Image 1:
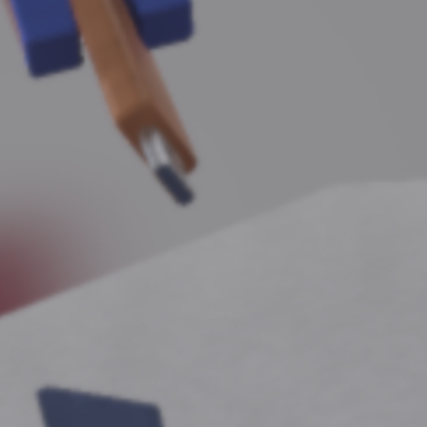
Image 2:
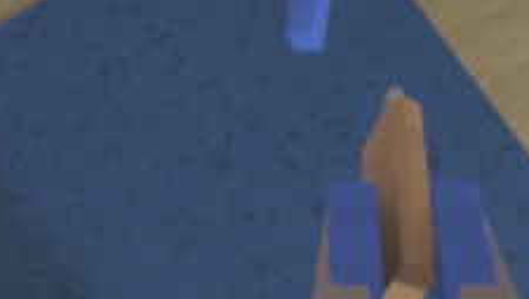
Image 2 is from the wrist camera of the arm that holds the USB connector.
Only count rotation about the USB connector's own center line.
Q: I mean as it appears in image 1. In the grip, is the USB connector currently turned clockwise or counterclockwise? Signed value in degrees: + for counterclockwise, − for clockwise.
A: 22.8

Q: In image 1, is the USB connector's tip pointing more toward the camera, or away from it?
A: Toward
